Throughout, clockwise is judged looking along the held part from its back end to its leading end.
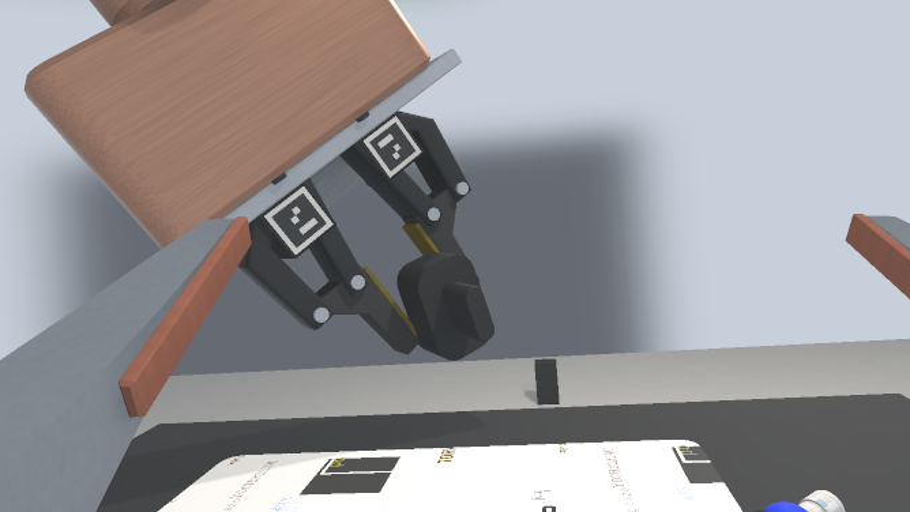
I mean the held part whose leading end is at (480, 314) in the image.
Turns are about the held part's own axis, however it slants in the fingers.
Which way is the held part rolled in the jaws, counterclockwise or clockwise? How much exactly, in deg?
counterclockwise, 16.8 degrees
